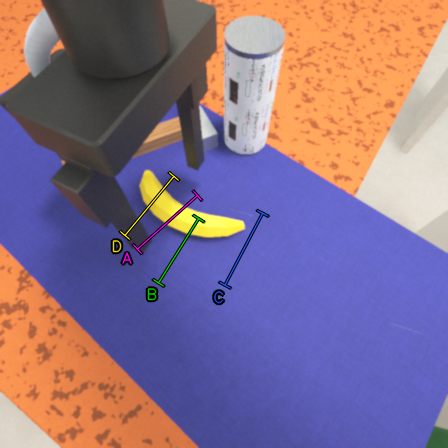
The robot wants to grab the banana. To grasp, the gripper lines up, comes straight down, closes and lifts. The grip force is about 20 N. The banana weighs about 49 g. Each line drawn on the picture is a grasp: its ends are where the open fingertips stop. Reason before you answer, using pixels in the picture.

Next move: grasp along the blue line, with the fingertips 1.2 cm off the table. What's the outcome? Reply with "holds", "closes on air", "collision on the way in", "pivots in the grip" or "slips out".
Open fingertips: [224, 285] and [262, 213]
Way in: clear.
Between the pads: nothing. They close 1.0 cm to the side of it.
Answer: closes on air
